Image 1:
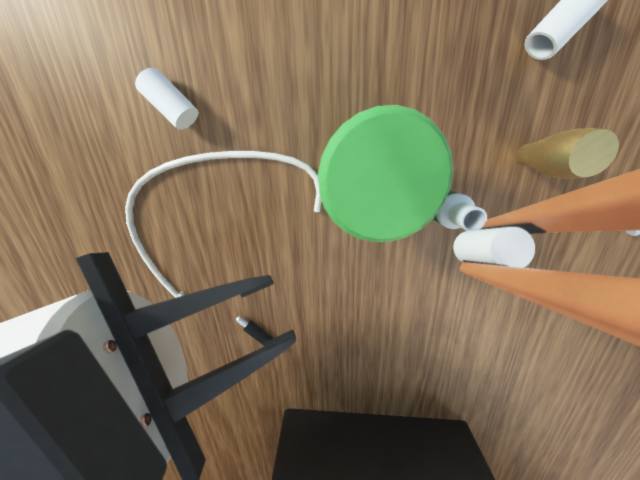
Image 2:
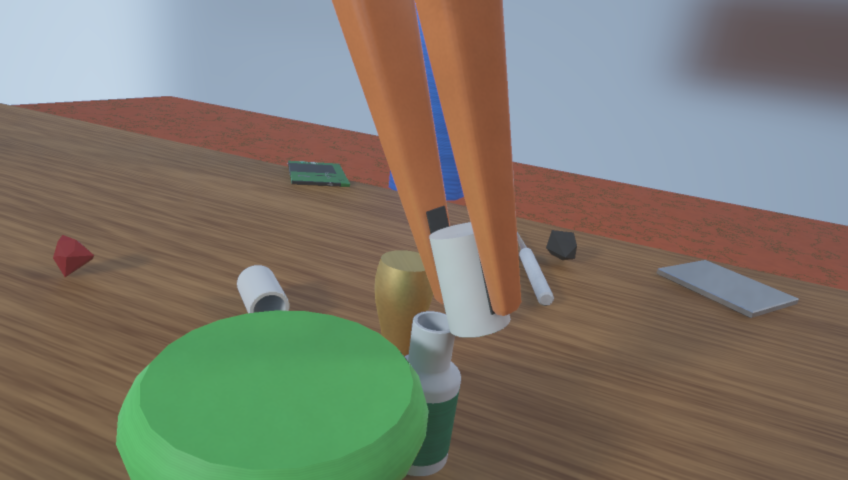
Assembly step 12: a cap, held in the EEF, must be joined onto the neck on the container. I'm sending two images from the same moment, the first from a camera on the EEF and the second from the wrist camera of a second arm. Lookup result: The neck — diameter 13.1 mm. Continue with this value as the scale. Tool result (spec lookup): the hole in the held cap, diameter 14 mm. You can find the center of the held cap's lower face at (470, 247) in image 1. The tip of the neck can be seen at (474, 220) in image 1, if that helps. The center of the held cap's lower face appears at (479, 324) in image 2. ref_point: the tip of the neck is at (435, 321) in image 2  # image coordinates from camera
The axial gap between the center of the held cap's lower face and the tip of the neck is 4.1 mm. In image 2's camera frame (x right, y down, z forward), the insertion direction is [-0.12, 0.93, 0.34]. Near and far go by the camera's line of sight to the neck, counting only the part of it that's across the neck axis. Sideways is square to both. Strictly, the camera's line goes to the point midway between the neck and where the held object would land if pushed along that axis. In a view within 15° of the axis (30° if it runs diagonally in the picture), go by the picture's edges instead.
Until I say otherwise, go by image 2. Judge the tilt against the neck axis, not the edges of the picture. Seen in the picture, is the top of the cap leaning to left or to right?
left
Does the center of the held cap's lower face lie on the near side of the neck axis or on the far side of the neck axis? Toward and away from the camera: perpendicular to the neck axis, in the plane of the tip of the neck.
near side
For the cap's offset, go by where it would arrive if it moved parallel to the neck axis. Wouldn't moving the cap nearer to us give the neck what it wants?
No
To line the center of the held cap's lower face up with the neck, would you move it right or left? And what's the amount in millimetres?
left, 13 mm
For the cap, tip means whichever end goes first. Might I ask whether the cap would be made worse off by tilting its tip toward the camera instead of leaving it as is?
Yes
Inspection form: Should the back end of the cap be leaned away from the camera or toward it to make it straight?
The back end should be leaned 6° toward the camera.
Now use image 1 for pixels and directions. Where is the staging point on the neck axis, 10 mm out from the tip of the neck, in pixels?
(486, 225)
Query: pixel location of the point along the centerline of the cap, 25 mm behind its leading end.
(506, 248)
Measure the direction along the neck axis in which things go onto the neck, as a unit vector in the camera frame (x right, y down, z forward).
[0.04, -0.35, 0.94]
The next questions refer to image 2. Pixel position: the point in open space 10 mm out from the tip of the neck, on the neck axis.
(439, 291)
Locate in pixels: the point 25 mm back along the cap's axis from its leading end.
(462, 241)
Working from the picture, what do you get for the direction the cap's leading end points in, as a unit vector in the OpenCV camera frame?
[0.21, 0.96, 0.20]
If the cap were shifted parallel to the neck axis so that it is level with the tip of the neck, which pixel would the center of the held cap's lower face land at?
(477, 337)
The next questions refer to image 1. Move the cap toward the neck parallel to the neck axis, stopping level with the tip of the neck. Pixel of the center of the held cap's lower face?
(466, 244)
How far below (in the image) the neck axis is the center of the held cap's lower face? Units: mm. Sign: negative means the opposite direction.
13
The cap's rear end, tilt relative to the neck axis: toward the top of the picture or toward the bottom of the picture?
up
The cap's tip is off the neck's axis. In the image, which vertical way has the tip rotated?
Down
